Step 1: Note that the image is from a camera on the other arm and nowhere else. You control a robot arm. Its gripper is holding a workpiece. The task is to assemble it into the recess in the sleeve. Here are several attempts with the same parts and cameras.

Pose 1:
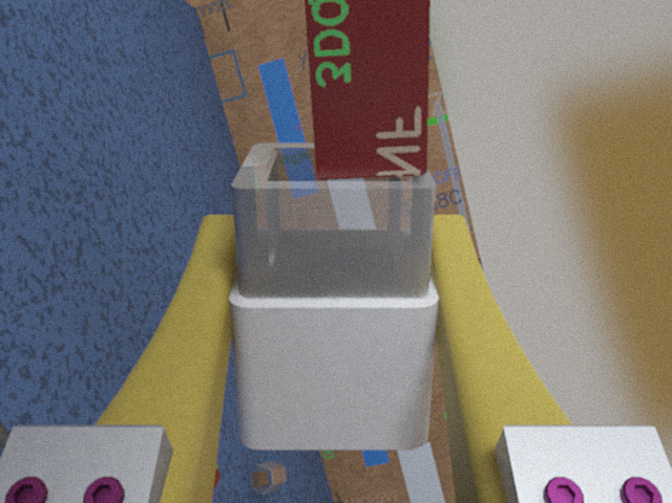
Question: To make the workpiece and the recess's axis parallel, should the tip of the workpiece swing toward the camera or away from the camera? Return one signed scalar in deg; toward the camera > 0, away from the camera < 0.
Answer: 4
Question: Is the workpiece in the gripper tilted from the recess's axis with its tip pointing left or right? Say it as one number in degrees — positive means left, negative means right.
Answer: -3

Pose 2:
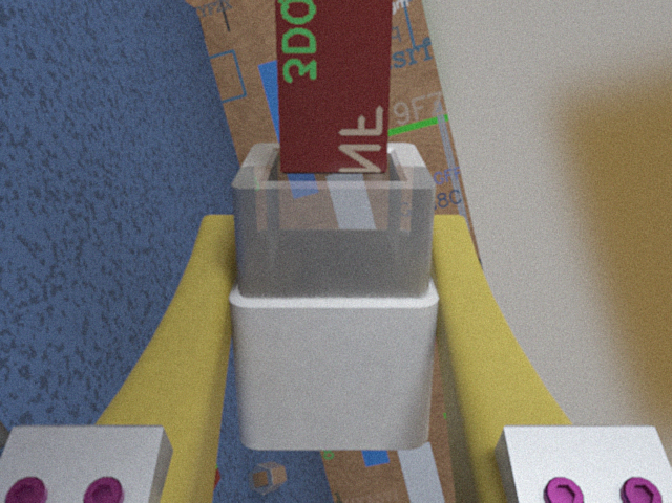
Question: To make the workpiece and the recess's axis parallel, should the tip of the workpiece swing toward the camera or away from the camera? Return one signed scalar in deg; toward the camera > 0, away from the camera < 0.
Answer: 0
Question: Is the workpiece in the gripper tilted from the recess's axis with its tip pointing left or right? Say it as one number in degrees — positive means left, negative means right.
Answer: 0

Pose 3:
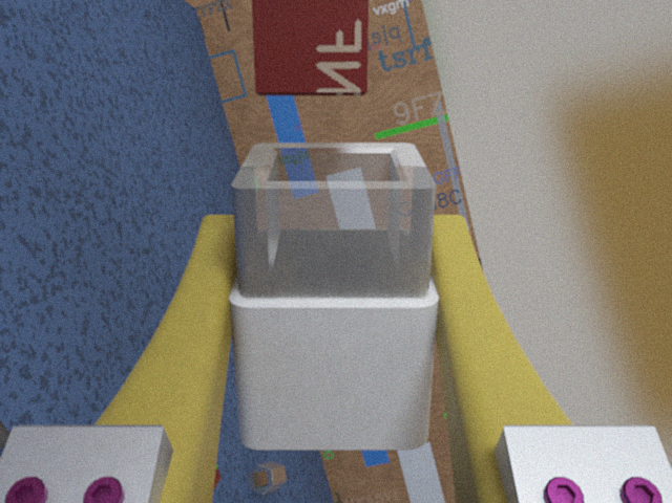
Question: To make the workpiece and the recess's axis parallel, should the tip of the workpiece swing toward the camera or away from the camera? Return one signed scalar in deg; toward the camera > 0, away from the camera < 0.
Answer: -5
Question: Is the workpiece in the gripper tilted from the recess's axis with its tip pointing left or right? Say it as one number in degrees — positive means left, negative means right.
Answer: 0

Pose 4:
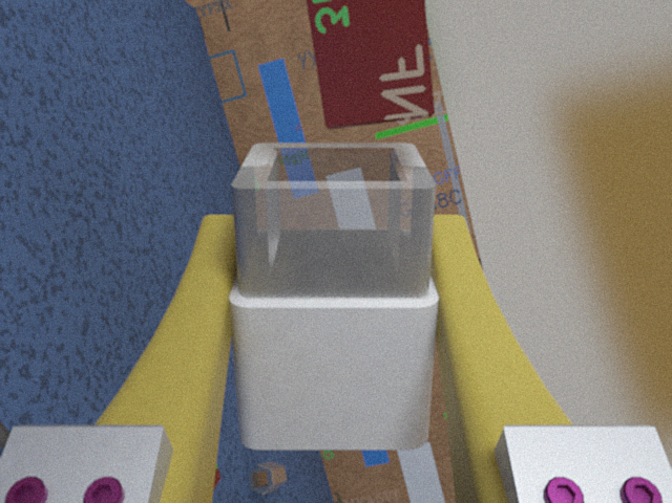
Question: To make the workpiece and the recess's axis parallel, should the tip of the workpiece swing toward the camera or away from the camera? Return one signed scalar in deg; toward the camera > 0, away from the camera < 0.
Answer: 0
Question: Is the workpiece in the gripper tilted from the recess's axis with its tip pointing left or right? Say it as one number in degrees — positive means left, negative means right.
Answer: -9
